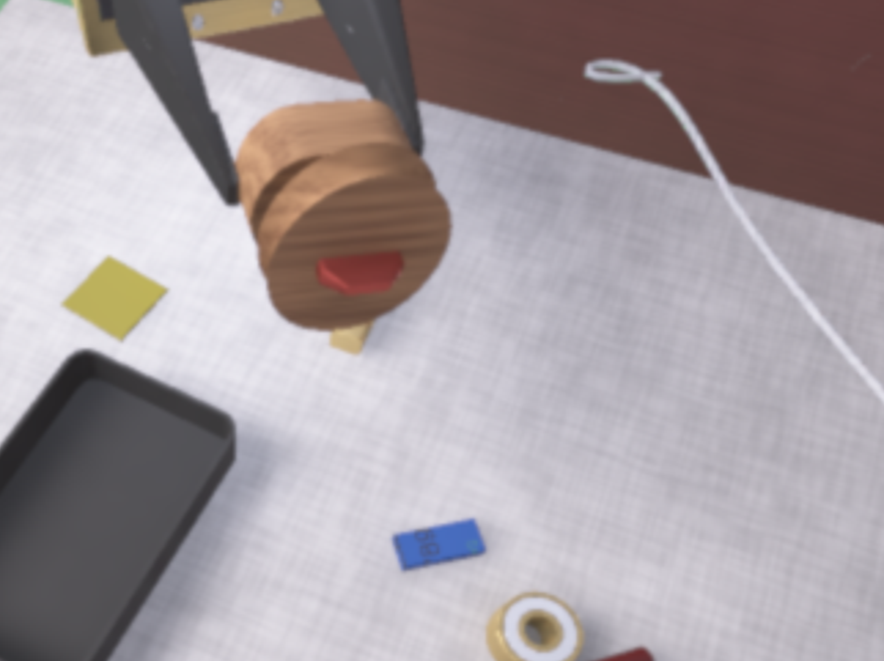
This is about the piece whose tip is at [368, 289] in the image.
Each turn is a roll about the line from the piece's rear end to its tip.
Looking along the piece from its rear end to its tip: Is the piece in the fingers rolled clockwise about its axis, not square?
no
